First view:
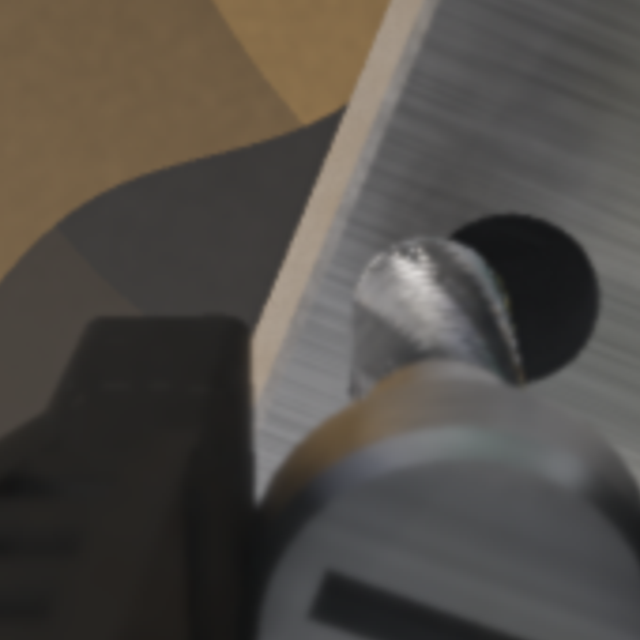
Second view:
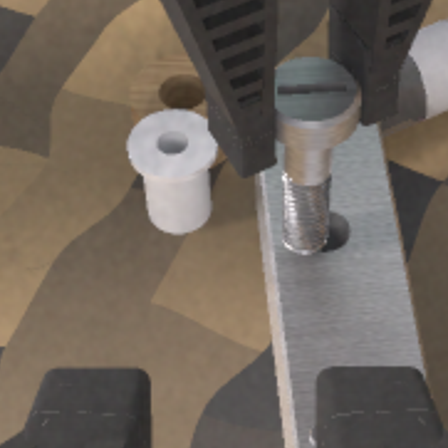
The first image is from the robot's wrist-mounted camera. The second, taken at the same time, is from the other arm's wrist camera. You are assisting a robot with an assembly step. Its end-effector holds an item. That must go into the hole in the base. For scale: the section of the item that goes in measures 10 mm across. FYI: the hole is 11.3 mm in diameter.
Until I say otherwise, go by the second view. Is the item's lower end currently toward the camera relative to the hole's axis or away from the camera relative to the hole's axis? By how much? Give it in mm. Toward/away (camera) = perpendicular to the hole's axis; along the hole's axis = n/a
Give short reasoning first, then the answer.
The second view: leading end at (304, 237), hole at (324, 231)
The first view: leading end at (429, 311), hole at (509, 300)
Let g be the gap along the axis, d the offset away from the second view's camera, and s the offset to the right in the second view
s ≈ -4.2 mm
In the second view it looks -1.3 mm out along the axis: 0.61 g + 0.79 d + 0.01 s = -1.3
In the first view it looks 0.3 mm out along the axis: 0.31 g - 0.79 d + 0.53 s = 0.3
Solving: g = 1.4 mm, d = -2.7 mm
Answer: Toward, 2.7 mm
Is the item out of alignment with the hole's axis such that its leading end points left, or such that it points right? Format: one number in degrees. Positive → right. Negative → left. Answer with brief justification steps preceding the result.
Leading end at (304, 237)
30 mm back along its center line: (309, 141)
If it were straight, that would be at (304, 143)
The difference has a component of 4.7 px right
At about 5.1 px/mm, that's 4.7 / 5.1 = 0.9 mm
Its rear end leans asin(0.9 / 30) = 2° that way, so its leading end points left
Answer: -2
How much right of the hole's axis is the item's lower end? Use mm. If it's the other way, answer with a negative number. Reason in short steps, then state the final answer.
Leading end at (304, 237), hole at (324, 231)
Gap along the axis ≈ 1.3 mm
Pushed straight in, it lands at (304, 240)
Its miss has a component of 19.8 px left
Scale that way ≈ 4.68 px/mm
Offset = 19.8 / 4.68 = 4.2 mm
Answer: -4.2
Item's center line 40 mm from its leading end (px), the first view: (453, 595)
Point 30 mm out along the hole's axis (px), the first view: (525, 490)
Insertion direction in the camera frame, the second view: [0.04, 0.60, 0.80]
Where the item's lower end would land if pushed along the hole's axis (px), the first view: (429, 304)
